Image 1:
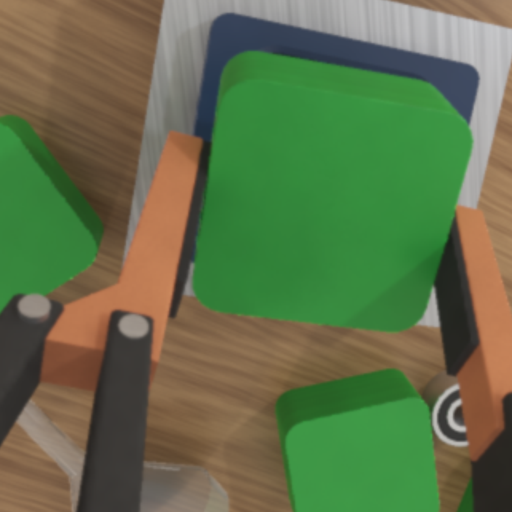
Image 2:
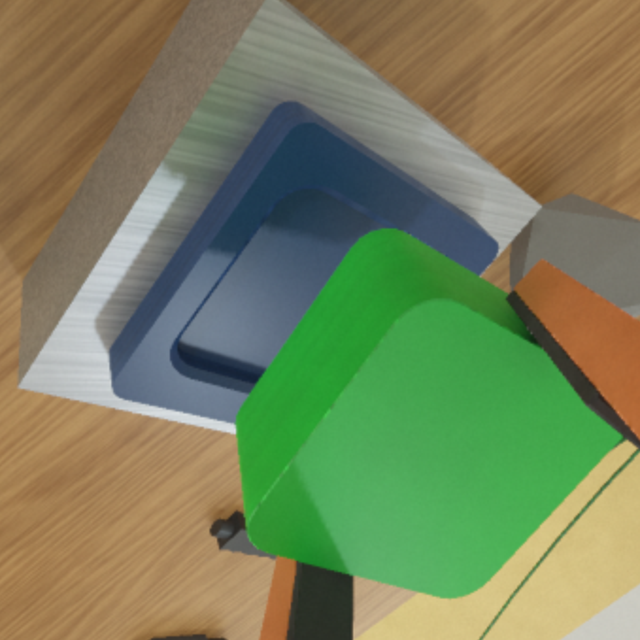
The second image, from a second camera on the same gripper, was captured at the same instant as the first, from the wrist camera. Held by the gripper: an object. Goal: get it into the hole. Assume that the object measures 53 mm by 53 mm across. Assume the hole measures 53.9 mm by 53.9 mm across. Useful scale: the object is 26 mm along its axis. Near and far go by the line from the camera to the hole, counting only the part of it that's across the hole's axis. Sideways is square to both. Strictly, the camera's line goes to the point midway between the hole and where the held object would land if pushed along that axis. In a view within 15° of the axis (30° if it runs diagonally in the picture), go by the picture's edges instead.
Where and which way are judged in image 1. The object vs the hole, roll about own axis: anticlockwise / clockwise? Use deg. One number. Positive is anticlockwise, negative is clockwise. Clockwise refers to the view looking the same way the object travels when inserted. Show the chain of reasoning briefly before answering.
Across its leading end, its midline runs from (209,155) to (422,188)
Matched to the hole, that would run from (209,152) to (421,191)
So it's rolled about 2° anticlockwise
Final answer: 2
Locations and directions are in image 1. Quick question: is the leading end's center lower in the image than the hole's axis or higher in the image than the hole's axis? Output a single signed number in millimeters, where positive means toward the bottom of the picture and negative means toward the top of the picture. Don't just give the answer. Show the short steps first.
Leading end at (318,172), hole at (329,160)
Gap along the axis ≈ 32.7 mm
Pushed straight in, it lands at (296,153)
Its miss has a component of 8.0 px toward the top of the picture
Scale that way ≈ 3.48 px/mm
Offset = 8.0 / 3.48 = 2.3 mm
Final answer: -2.3
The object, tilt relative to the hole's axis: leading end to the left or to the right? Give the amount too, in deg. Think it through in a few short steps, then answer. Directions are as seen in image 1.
Leading end at (318,172)
20 mm back along its center line: (326,205)
If it were straight, that would be at (336,187)
The difference has a component of 8.9 px to the left
At about 4.49 px/mm, that's 8.9 / 4.49 = 2.0 mm
Its rear end leans asin(2.0 / 20) = 6° that way, so its leading end points to the right
Final answer: 6° right
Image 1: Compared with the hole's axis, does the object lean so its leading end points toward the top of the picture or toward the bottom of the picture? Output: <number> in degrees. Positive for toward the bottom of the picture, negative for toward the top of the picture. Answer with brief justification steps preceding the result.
Leading end at (318,172)
20 mm back along its center line: (326,205)
If it were straight, that would be at (336,187)
The difference has a component of 18.0 px toward the bottom of the picture
At about 4.5 px/mm, that's 18.0 / 4.5 = 4.0 mm
Its rear end leans asin(4.0 / 20) = 12° that way, so its leading end points toward the top of the picture
Final answer: -12
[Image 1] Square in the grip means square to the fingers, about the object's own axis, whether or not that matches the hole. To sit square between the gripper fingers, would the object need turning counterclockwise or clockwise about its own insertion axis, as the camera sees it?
Clockwise
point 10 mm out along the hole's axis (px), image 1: (336,166)
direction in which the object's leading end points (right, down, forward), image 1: [-0.10, -0.40, 0.91]
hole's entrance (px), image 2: (320,314)
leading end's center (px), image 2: (402,380)
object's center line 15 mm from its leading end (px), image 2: (427,428)
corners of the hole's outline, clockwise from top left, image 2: (299,181), (458,270), (335,411), (165,365)
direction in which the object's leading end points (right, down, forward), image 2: [-0.24, -0.45, 0.86]
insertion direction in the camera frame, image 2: [-0.37, -0.58, 0.73]
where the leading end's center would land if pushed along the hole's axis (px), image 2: (345,285)
